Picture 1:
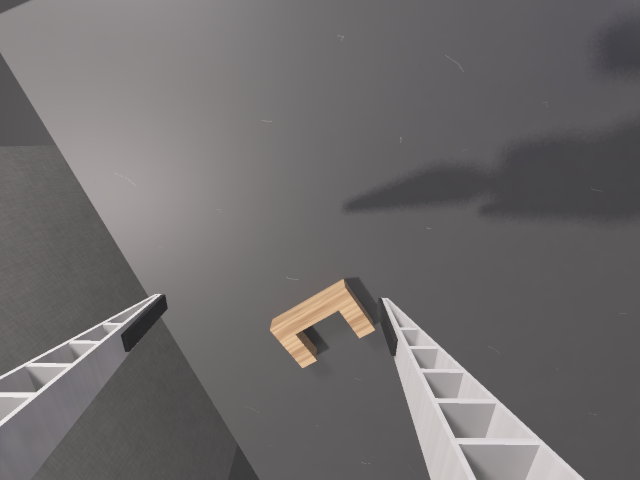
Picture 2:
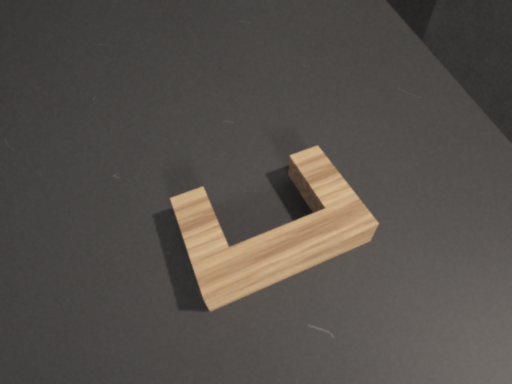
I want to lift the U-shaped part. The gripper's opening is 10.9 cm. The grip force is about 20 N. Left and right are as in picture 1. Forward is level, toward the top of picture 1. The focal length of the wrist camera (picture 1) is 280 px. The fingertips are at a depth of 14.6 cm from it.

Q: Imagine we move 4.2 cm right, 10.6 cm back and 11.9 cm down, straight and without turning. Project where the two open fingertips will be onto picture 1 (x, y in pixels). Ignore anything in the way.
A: [283, 326] and [387, 328]

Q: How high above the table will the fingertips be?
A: 0.8 cm

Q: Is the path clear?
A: No.

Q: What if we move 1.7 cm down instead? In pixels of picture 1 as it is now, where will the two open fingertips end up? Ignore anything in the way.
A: [182, 285] and [371, 288]

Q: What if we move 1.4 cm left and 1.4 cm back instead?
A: [145, 324] and [349, 327]

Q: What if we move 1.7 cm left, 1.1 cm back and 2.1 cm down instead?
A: [160, 297] and [341, 300]

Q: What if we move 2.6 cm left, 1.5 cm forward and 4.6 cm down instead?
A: [158, 243] and [325, 247]

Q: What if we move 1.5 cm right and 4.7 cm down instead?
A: [225, 263] and [385, 266]

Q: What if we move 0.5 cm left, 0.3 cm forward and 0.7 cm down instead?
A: [162, 290] and [365, 293]

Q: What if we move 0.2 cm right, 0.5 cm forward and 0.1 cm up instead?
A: [168, 293] and [381, 296]
